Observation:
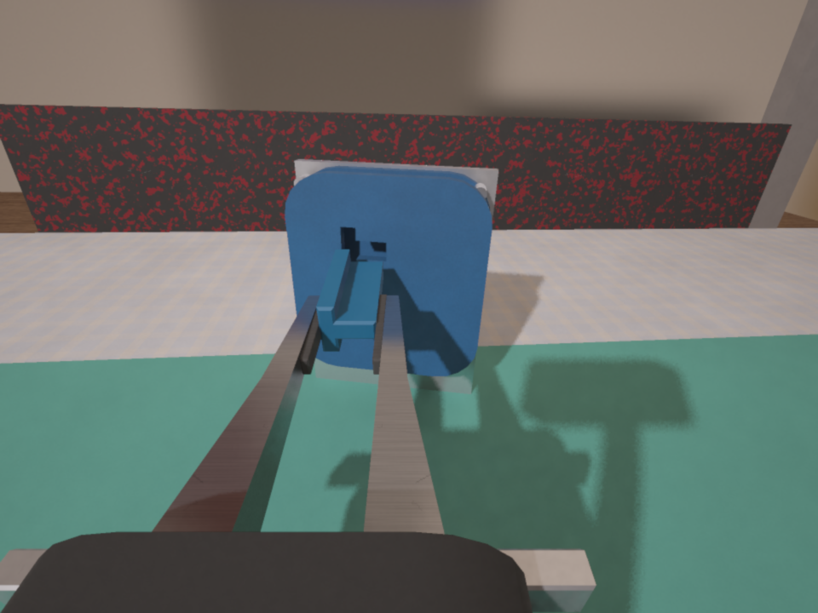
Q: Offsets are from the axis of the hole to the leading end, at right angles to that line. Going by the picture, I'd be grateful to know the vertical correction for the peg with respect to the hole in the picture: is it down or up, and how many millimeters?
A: Up, 4.4 mm
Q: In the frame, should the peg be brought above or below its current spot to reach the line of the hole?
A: Above
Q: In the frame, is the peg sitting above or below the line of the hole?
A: Below
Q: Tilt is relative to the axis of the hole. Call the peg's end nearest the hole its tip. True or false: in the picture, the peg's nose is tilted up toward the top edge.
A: True
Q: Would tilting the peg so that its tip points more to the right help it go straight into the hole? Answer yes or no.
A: yes
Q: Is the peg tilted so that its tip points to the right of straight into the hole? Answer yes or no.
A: no
